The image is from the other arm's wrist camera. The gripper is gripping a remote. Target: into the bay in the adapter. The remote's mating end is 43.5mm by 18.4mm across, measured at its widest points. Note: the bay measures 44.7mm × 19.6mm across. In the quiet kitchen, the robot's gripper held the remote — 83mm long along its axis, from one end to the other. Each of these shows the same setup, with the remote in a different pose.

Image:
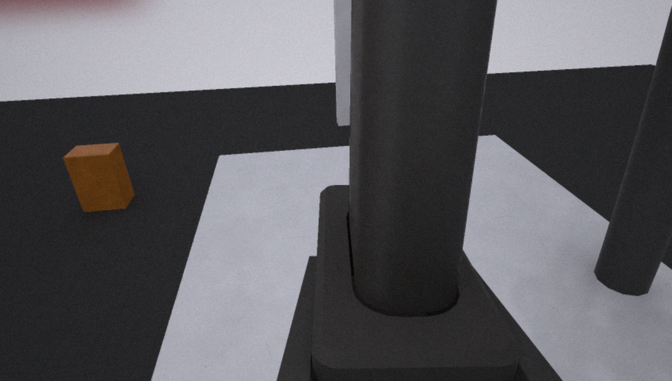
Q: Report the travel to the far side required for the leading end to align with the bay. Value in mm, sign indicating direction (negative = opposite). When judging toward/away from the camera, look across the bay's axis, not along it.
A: 0.0

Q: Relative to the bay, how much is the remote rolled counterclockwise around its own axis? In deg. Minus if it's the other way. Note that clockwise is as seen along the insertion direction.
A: 0

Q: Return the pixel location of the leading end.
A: [393, 246]

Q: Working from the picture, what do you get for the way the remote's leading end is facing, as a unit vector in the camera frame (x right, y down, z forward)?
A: [0.00, 0.92, 0.39]

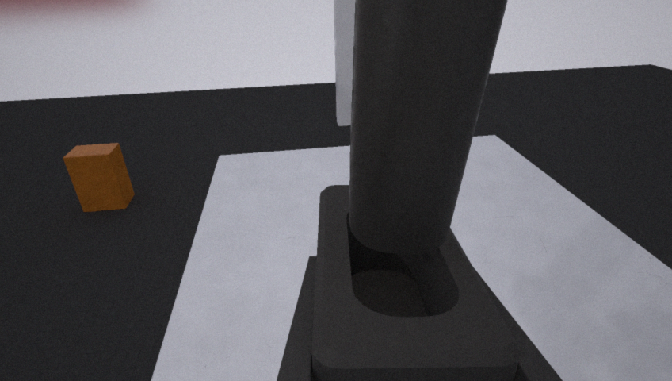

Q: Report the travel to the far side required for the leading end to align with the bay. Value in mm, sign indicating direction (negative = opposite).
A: -4.5

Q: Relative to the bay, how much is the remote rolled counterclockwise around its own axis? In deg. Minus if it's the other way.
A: -3

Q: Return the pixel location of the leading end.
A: [392, 178]

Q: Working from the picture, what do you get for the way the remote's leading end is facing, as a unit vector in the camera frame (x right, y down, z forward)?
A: [-0.01, 0.79, 0.62]

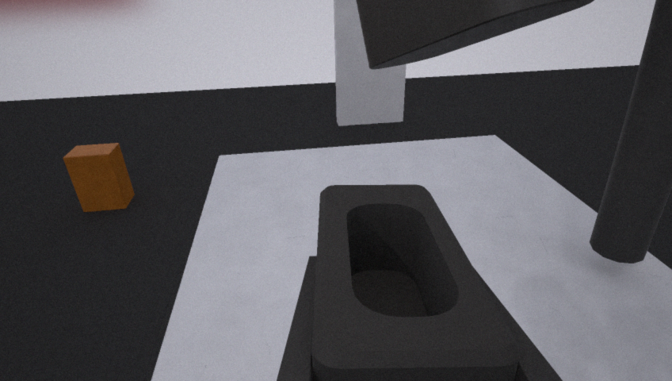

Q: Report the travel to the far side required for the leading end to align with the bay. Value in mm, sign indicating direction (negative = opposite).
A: -2.2

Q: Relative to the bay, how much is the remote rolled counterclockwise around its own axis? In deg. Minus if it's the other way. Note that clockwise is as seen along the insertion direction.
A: 27

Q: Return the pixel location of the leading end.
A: [459, 42]

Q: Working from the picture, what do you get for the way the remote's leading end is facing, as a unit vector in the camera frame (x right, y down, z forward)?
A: [0.21, 0.96, 0.18]

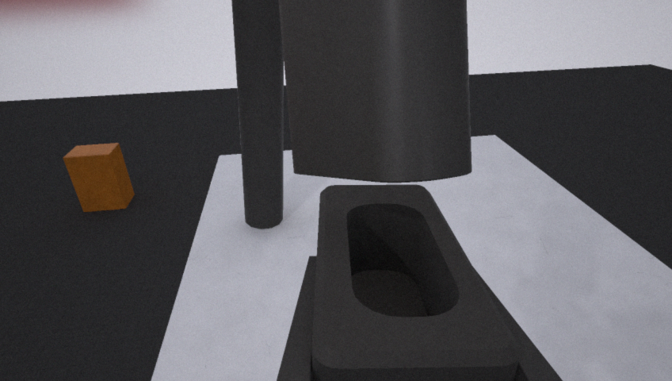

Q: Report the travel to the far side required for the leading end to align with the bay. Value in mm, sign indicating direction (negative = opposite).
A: 0.9

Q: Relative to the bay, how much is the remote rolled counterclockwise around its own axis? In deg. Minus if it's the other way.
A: 31

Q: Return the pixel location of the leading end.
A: [369, 172]

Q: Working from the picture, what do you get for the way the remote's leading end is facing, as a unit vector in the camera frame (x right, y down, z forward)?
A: [0.07, 0.99, 0.13]

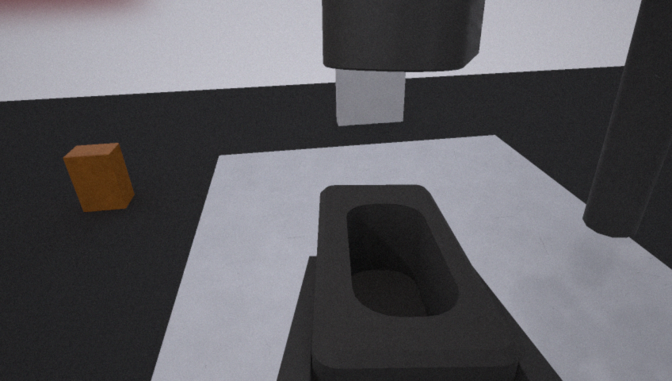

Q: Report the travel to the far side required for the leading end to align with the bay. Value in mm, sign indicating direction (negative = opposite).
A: 7.7

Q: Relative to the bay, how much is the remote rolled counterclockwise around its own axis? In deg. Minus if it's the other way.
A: -22

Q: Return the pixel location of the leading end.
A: [413, 58]

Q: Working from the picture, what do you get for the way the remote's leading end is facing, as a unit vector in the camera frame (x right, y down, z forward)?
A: [0.00, 0.93, 0.37]

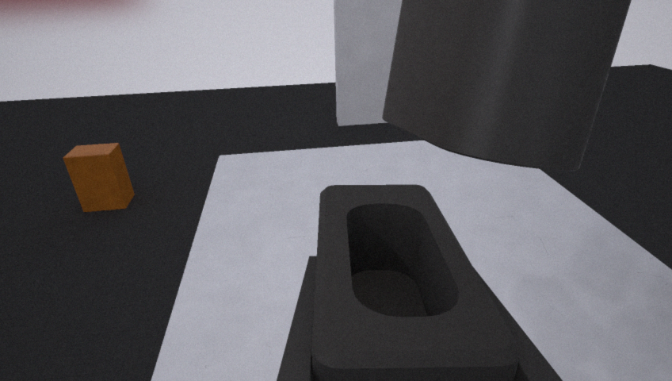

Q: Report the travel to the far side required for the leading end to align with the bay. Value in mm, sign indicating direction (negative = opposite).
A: 9.7

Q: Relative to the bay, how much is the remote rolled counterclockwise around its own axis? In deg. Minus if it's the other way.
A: 6

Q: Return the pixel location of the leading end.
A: [457, 138]

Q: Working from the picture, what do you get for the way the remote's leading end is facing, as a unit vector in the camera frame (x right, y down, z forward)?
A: [-0.14, 0.95, 0.26]

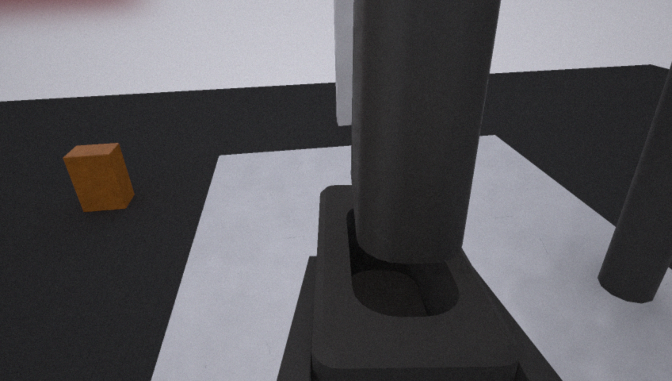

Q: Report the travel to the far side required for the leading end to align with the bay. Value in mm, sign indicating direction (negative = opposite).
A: -0.6

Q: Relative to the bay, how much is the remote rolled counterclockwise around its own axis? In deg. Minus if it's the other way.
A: -1

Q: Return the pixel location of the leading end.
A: [397, 202]

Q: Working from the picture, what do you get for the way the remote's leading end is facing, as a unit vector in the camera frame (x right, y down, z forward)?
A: [0.00, 0.90, 0.43]

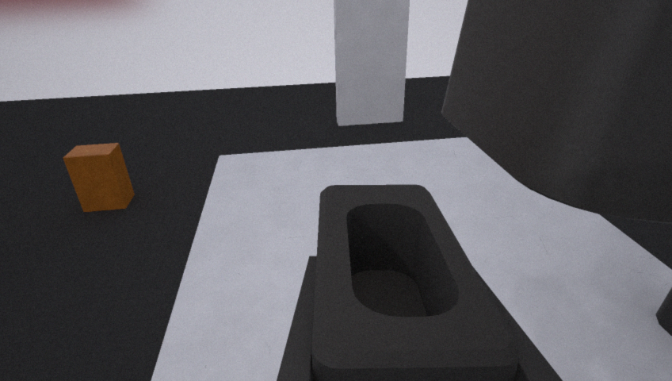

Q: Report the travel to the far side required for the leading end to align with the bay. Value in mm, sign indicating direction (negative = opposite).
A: 16.4

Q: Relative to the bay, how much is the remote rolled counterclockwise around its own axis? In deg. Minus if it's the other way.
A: 0

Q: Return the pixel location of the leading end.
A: [533, 149]

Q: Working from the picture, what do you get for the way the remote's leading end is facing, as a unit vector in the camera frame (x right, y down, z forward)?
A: [-0.13, 0.91, 0.39]
